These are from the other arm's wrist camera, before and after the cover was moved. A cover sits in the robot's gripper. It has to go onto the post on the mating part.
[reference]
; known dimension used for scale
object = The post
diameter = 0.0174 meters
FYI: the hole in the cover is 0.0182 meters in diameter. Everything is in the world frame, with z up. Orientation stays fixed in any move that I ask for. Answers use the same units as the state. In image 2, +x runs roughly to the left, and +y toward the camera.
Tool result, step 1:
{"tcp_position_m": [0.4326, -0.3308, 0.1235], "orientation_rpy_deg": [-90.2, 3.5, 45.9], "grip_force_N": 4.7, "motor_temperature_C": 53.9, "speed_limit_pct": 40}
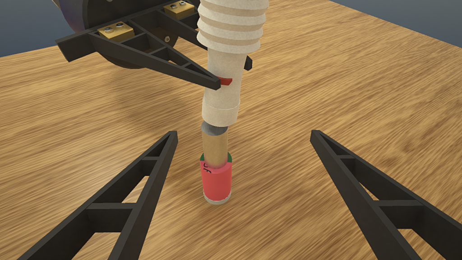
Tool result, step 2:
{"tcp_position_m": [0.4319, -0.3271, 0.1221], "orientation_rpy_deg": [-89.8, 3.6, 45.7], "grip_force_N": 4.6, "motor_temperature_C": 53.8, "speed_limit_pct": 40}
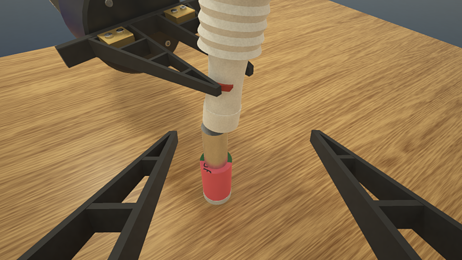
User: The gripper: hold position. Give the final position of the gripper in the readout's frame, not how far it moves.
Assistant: [0.4319, -0.3271, 0.1221]

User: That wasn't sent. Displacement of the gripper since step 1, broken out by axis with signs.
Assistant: [-0.0007, 0.0037, -0.0014]

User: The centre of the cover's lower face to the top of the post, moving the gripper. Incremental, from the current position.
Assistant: [0.0038, 0.0014, -0.0030]
